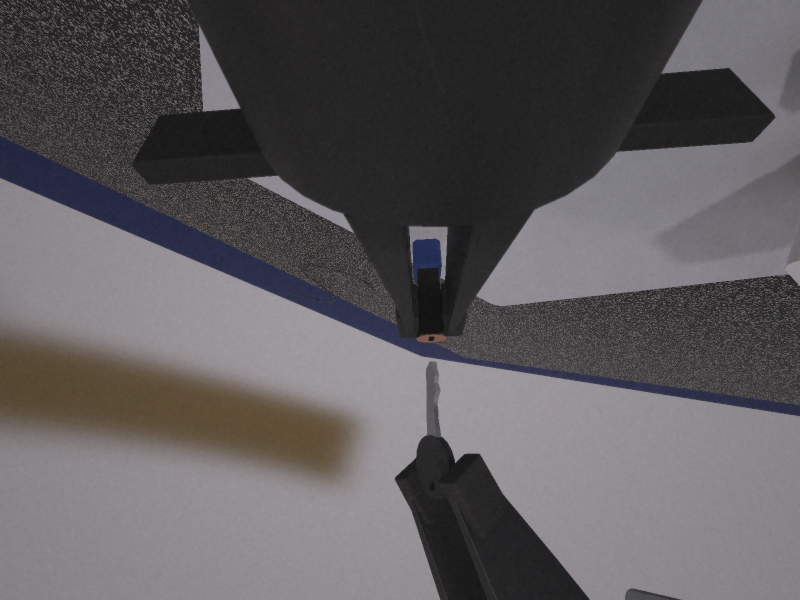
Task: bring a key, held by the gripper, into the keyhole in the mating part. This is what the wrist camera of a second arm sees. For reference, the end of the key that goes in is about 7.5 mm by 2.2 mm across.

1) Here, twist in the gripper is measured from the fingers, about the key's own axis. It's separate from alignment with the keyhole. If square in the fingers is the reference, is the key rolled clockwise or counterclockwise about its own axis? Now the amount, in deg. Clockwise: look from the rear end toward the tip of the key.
Can't tell exactly from this view: probably between 4° clockwise and 23° counterclockwise. I'd look again from closer, or from another side.
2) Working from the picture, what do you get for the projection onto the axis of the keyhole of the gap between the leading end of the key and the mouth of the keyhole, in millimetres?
9.8 mm
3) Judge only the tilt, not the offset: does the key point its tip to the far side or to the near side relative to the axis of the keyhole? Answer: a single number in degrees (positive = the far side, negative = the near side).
-7
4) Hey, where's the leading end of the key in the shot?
(432, 361)
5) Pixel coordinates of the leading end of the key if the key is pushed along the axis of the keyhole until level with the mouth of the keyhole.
(431, 339)
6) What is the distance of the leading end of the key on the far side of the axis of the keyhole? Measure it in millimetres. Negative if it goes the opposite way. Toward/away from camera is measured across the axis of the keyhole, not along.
2.0
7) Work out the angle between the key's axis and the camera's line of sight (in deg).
86°
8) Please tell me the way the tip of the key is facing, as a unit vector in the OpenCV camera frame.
[0.01, -0.97, 0.25]
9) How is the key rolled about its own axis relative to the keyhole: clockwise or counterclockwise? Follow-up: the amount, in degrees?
Hard to tell from this view: somewhere between 51° clockwise and 23° clockwise. A closer look or another angle would help.
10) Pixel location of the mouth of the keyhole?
(431, 338)
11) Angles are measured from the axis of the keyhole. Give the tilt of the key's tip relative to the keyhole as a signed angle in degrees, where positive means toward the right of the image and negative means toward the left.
+3°
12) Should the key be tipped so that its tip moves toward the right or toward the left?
Its tip should move toward the left.
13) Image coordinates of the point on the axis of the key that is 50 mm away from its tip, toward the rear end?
(435, 489)
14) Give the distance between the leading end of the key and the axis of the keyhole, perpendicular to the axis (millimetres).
2.0 mm
